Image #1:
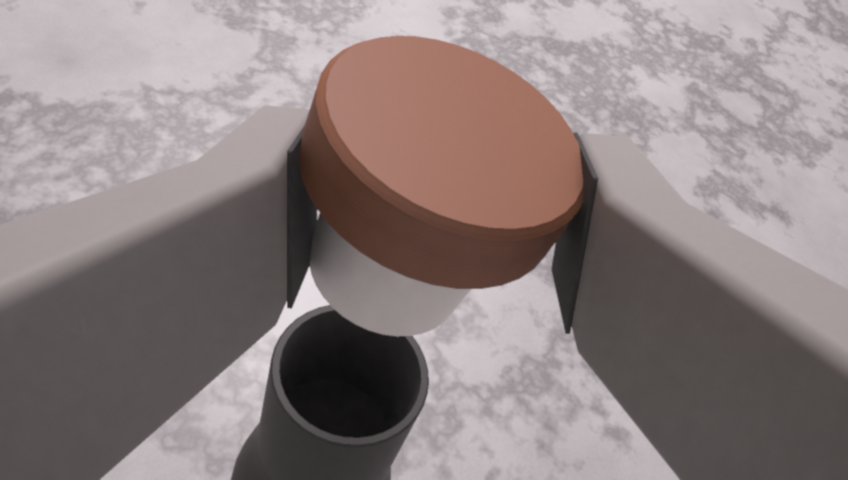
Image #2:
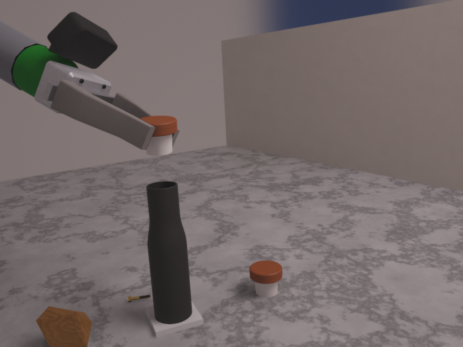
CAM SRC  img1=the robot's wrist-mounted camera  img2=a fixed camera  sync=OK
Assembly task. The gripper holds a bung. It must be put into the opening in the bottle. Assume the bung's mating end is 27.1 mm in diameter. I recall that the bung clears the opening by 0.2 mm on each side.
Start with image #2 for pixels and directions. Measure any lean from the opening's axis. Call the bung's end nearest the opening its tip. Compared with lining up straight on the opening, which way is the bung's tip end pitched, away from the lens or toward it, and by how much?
Away from the lens, 7°
